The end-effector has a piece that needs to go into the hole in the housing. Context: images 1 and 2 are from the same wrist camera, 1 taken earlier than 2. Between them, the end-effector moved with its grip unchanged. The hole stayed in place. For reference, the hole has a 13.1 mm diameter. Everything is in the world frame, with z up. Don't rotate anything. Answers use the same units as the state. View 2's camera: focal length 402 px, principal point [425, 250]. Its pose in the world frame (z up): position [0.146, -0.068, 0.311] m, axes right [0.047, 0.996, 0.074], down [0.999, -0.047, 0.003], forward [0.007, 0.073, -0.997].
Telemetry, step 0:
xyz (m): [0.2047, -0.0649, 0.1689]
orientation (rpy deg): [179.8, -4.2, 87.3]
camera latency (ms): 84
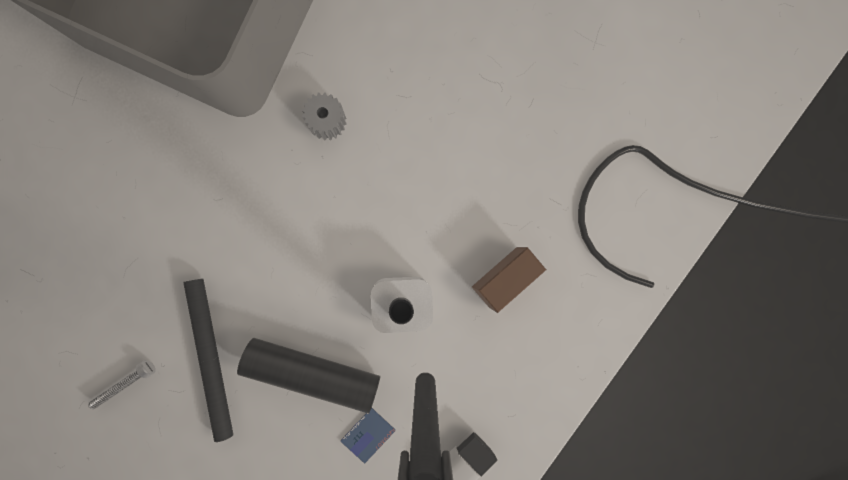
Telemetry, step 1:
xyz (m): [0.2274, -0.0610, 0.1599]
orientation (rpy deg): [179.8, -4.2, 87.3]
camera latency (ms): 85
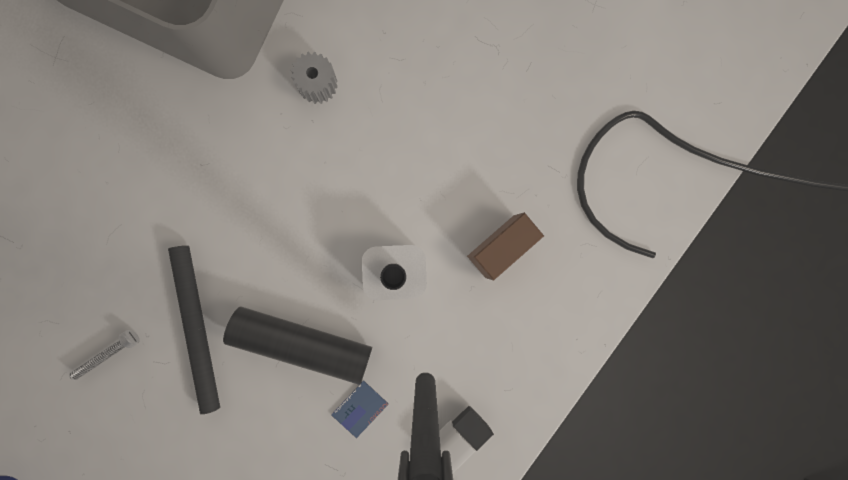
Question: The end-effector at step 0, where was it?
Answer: [0.2047, -0.0649, 0.1689]
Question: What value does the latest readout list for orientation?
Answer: [179.8, -4.2, 87.3]
